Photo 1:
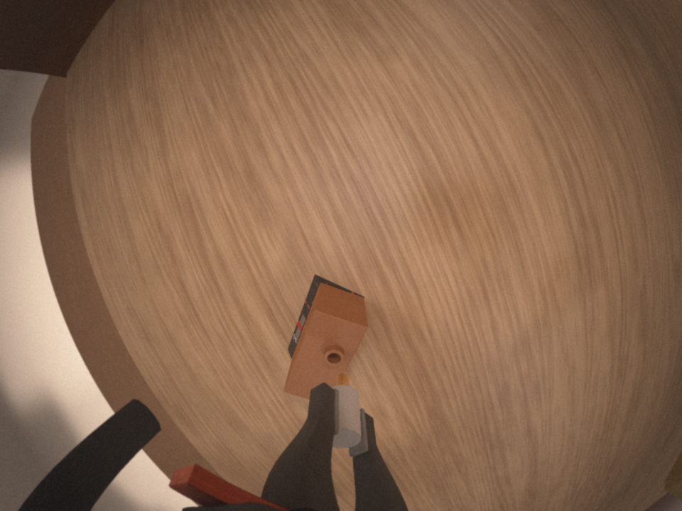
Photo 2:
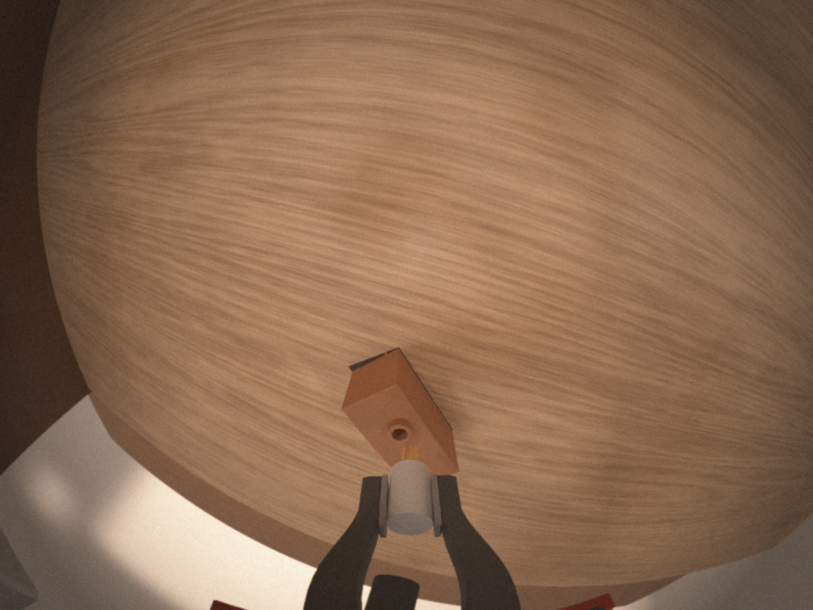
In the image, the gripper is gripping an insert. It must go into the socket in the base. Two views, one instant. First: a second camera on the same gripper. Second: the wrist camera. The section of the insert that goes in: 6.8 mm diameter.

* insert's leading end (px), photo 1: [343, 377]
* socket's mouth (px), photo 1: [334, 358]
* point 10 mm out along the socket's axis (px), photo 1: [333, 370]
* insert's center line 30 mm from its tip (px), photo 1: [341, 421]
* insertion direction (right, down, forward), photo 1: [0.01, -0.30, 0.95]
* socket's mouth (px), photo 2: [399, 434]
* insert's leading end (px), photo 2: [410, 450]
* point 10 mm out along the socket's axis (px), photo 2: [399, 448]
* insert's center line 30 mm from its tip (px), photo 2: [409, 503]
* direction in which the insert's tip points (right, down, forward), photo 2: [0.01, -0.32, 0.95]
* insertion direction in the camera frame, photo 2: [0.00, -0.31, 0.95]
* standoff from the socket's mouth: 14 mm
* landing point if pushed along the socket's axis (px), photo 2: [410, 431]
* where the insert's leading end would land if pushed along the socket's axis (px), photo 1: [343, 361]

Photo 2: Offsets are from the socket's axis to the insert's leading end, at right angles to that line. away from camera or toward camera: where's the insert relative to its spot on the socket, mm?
toward camera, 2 mm

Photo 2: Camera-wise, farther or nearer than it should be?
Nearer

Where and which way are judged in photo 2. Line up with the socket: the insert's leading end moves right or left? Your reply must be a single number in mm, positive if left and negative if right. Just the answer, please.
5

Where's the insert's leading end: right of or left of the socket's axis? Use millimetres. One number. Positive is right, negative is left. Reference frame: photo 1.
5

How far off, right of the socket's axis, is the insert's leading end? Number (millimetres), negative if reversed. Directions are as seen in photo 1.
5
